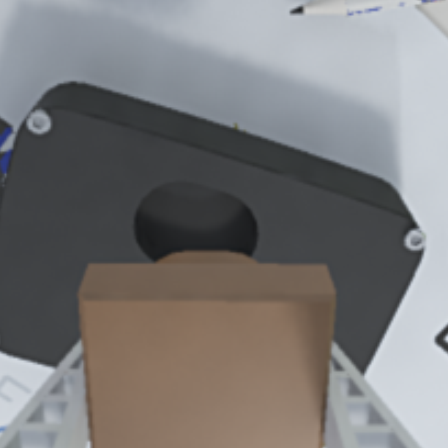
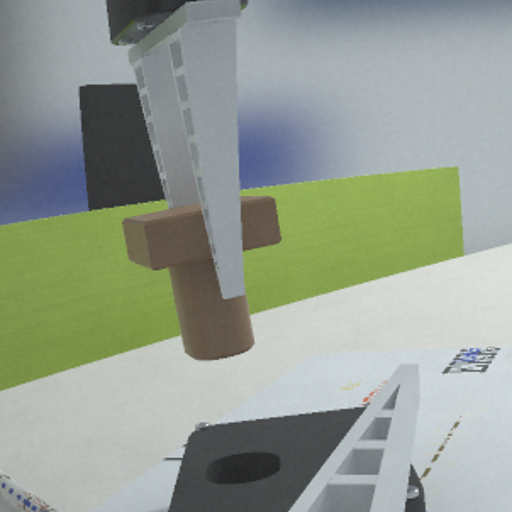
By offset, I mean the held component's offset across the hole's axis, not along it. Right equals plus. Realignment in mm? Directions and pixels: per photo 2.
2.4 mm

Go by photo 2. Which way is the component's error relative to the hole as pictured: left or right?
Left

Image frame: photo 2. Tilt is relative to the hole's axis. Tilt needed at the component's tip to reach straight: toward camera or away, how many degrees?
Toward, 2°

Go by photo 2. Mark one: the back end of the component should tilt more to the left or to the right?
right

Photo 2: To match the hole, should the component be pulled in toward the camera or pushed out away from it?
Pulled in
